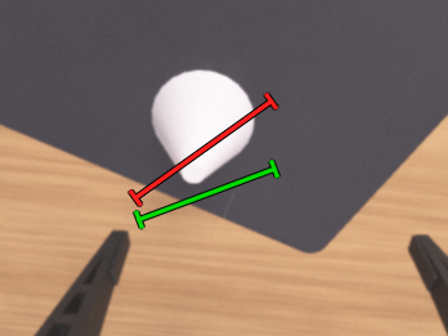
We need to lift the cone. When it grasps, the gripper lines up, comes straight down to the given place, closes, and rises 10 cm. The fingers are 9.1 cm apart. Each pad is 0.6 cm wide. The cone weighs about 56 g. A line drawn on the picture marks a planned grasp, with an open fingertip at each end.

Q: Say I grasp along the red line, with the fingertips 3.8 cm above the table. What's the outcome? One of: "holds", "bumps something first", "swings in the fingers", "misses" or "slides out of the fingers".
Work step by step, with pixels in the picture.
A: Open fingertips: (135, 198) and (271, 101)
Way in: clear.
The fingers overlap it by 1.9 cm from their tips.
Width at the pads: 2.5 cm
Once gripped, the pads press on it about 25° from head-on.
Weight: about 56 g
Center of mass: (200, 134), 0.0 cm horizontally from the middle of where it's gripped
The pads can hold that.
Answer: holds
